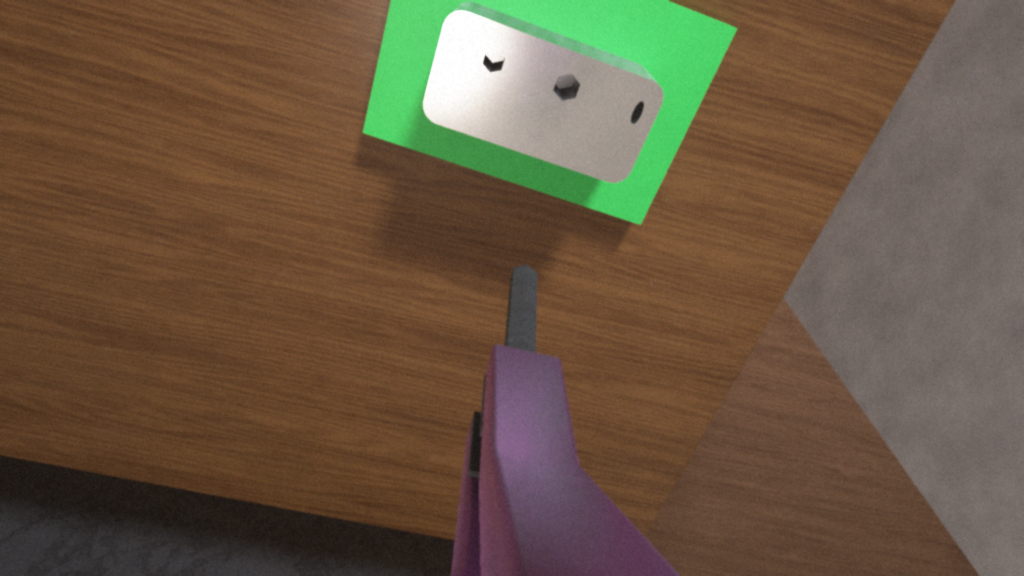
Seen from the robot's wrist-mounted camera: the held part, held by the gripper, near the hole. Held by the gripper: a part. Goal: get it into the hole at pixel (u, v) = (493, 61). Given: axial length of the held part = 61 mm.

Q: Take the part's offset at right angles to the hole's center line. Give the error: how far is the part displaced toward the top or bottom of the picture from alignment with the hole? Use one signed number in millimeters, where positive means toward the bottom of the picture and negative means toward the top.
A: +36.1 mm

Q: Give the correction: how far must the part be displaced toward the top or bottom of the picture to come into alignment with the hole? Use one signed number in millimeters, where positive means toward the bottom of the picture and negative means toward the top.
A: -36.1 mm

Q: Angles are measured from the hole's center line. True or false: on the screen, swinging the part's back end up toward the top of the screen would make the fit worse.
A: False

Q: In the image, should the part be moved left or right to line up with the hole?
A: Left

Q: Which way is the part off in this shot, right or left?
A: It's off to the right.

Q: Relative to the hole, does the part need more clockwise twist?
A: Yes.

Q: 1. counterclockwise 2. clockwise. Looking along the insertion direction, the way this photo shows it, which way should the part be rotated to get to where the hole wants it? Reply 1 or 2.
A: 2
